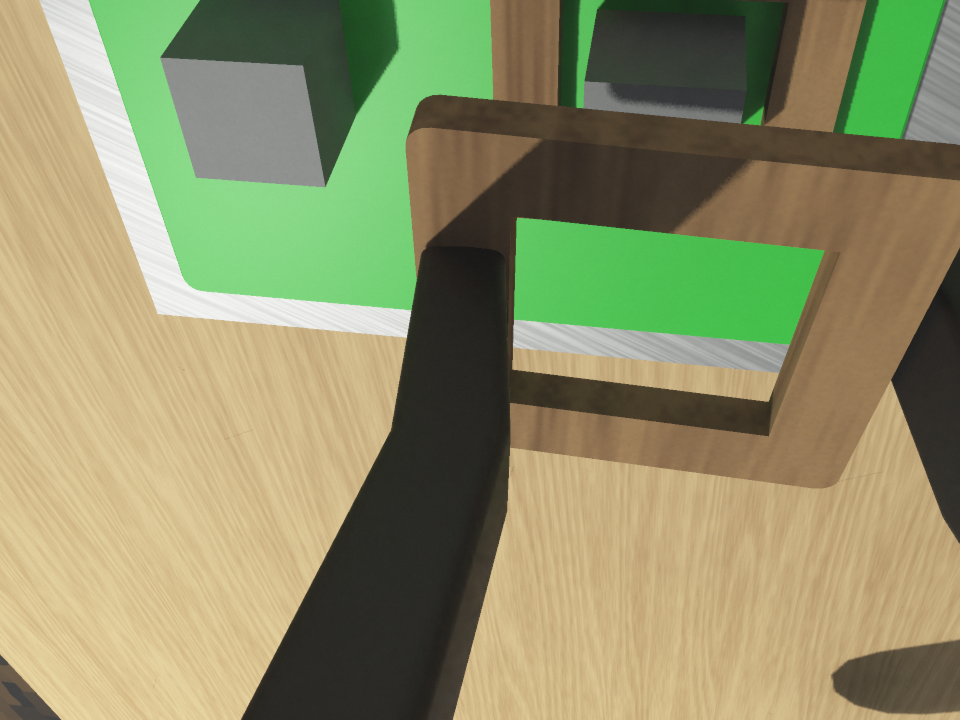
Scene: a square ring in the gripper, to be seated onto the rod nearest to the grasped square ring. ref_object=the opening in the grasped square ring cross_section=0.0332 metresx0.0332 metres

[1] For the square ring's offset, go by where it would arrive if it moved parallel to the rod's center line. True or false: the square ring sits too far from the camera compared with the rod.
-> False

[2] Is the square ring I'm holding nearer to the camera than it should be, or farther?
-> It's nearer than it should be.

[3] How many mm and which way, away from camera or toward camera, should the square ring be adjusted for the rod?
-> 8 mm away from the camera.

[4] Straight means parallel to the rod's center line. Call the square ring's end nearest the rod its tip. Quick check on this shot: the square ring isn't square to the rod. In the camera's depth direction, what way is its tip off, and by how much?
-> Toward the camera, 5°

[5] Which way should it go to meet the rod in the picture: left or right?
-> Left

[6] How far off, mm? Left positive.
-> -1 mm

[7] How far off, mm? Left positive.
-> -1 mm

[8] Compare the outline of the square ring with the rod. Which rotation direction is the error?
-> Clockwise

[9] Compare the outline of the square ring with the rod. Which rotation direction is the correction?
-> Counterclockwise
